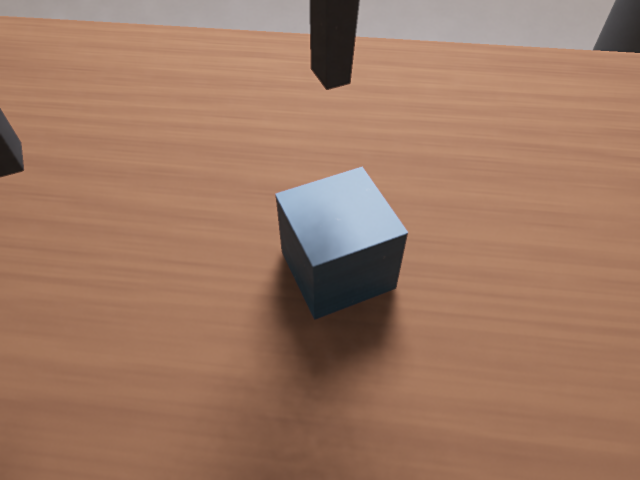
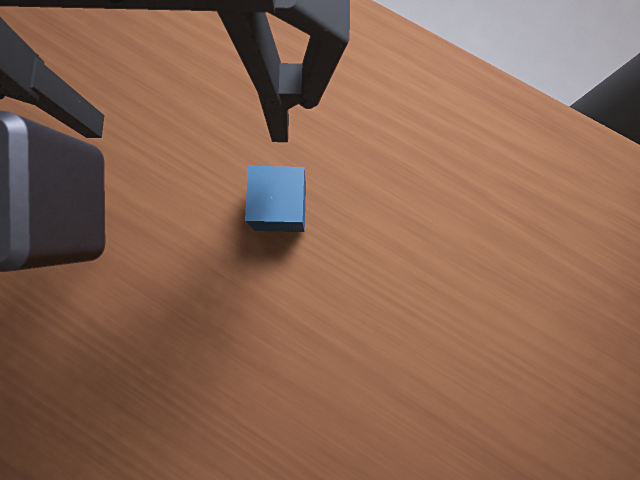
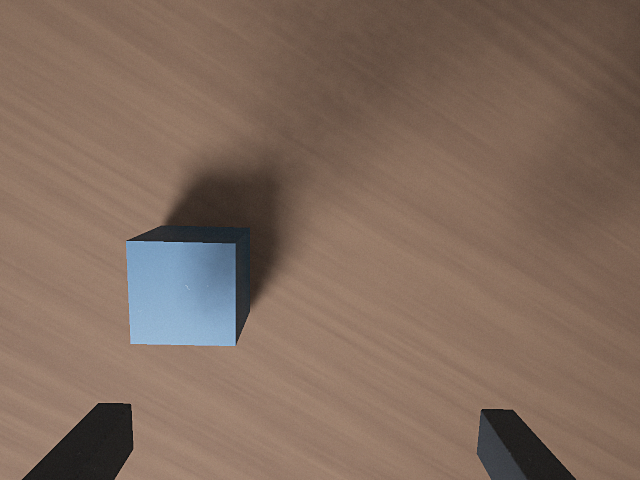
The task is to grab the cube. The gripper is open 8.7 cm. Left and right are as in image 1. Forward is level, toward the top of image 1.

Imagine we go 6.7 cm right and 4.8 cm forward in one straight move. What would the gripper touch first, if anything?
Nothing
